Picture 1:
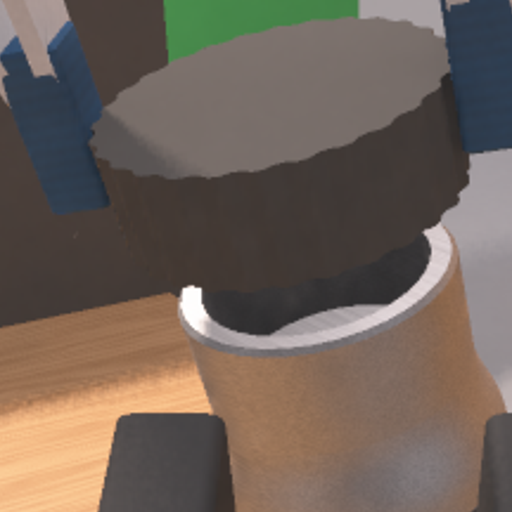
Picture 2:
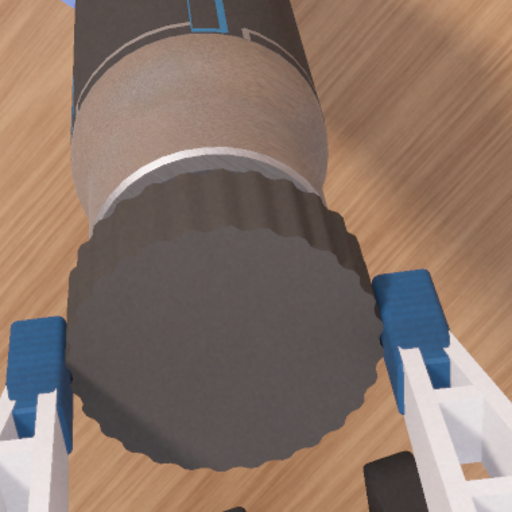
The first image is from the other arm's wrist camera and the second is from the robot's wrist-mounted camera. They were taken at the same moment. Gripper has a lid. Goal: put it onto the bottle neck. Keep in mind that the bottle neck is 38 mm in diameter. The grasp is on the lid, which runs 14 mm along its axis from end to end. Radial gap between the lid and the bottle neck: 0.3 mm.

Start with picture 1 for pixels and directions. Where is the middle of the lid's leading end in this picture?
(296, 198)
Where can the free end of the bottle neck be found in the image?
(314, 270)
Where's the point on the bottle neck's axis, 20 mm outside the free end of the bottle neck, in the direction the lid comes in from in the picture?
(277, 126)
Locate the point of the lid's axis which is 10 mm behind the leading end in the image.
(277, 123)
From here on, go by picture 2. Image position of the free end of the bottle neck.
(211, 256)
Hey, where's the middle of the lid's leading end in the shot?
(216, 297)
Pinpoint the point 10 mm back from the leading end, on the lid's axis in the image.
(221, 339)
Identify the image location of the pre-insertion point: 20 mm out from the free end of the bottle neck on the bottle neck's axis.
(221, 337)
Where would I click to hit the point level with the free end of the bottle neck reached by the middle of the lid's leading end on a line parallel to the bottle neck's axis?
(211, 256)
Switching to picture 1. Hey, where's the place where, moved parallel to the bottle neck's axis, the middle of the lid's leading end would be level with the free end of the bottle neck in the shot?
(315, 270)
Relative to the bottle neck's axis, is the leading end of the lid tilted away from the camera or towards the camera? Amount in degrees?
0°
